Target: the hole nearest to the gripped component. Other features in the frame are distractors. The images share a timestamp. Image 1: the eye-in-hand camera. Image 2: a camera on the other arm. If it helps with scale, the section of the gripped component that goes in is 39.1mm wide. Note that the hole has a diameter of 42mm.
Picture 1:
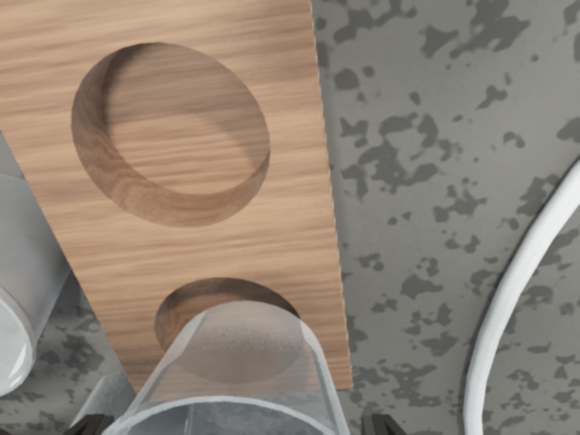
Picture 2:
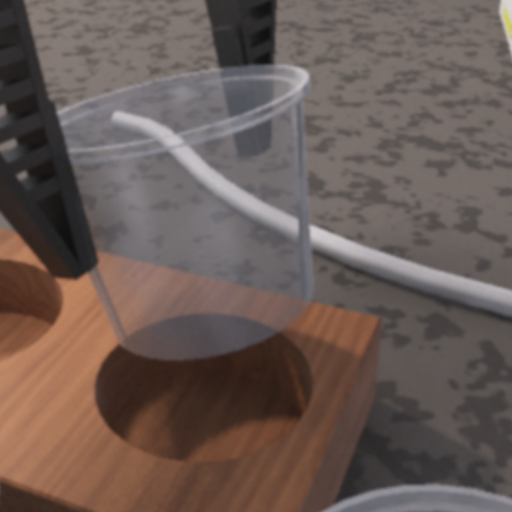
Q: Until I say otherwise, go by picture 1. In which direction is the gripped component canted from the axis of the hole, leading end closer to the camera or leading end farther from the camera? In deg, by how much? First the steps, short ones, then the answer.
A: If it were straight, the gripped component would be seen about 51° from end-on
It's seen about 37° from end-on
Its tail end leans 51 - 37 = 14° closer to the camera, so its leading end points farther from the camera
Answer: 14° farther
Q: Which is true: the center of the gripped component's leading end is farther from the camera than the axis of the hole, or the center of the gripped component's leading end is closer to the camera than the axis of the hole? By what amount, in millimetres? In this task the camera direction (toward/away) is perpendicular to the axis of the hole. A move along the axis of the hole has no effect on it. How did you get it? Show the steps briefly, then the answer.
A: Picture 1: leading end at [247, 369], hole at [229, 335]
Picture 2: leading end at [213, 304], hole at [203, 378]
Let g be the gap along the axis, d the offset away from picture 1's camera, and s the offset to the right in picture 1
s ≈ 6.1 mm
In picture 1 it looks 7.6 mm out along the axis: 0.74 g + 0.67 d - 0.02 s = 7.6
In picture 2 it looks 13.9 mm out along the axis: 0.76 g - 0.46 d + 0.47 s = 13.9
Solving: g = 12.9 mm, d = -2.7 mm
Answer: 2.7 mm closer
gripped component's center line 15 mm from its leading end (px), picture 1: [241, 412]
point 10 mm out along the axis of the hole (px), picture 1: [224, 364]
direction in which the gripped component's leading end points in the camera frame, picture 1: [0.00, -0.32, 0.95]
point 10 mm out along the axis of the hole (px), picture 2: [202, 337]
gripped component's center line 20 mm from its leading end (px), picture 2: [190, 208]
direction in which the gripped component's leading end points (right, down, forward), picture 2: [0.20, 0.93, 0.30]
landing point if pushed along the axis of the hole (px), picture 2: [214, 356]
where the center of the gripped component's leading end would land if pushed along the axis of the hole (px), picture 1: [252, 331]
